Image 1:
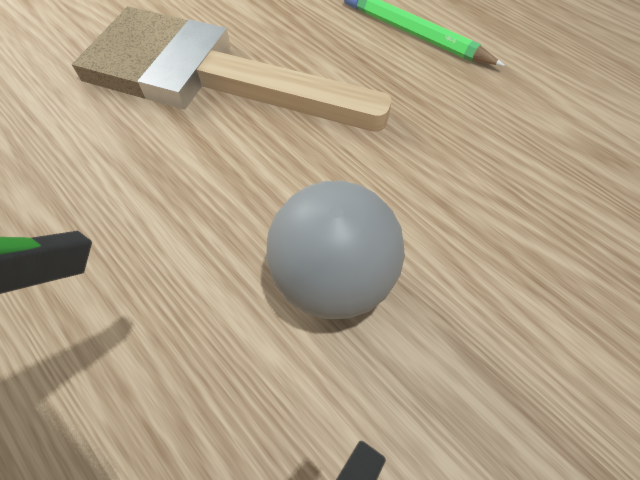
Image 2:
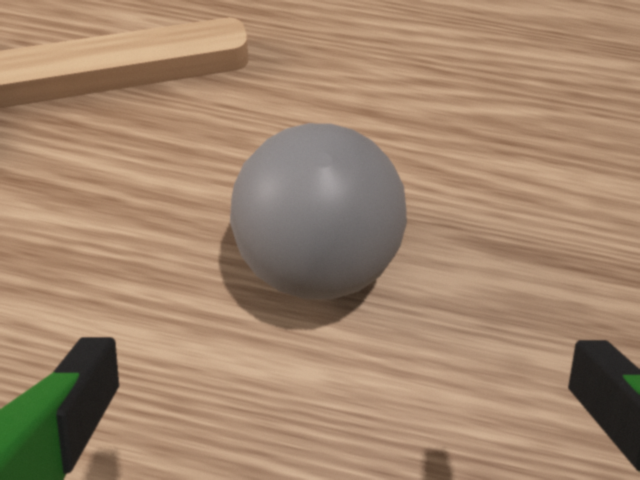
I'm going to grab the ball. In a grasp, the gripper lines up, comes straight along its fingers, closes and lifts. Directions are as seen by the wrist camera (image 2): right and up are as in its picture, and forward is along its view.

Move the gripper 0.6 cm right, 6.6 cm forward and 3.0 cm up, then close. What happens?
It's held firmly, and lifts cleanly.
